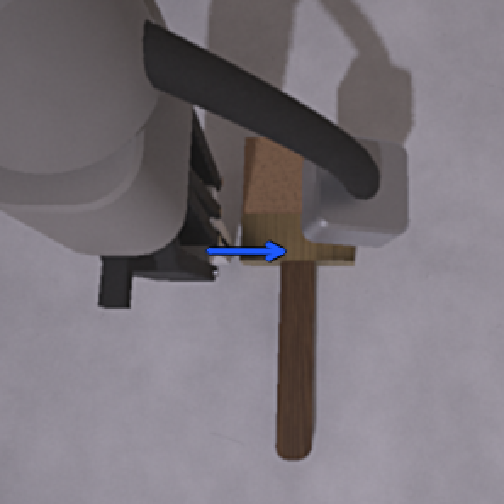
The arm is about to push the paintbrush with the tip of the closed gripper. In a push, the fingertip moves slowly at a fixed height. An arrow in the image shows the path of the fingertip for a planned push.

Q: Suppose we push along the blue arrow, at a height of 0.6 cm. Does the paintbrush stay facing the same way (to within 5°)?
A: Yes.
